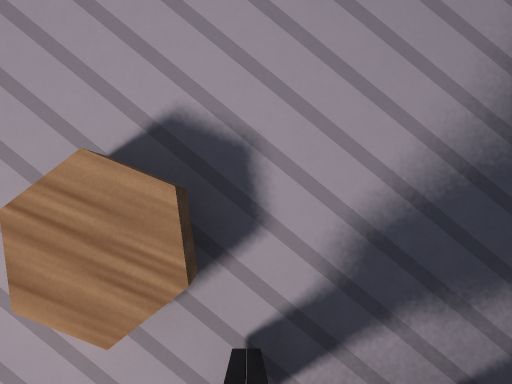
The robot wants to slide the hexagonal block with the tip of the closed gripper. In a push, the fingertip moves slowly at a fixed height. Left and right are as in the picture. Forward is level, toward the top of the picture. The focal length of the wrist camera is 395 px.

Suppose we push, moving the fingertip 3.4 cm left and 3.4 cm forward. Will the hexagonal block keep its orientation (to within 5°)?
Yes.
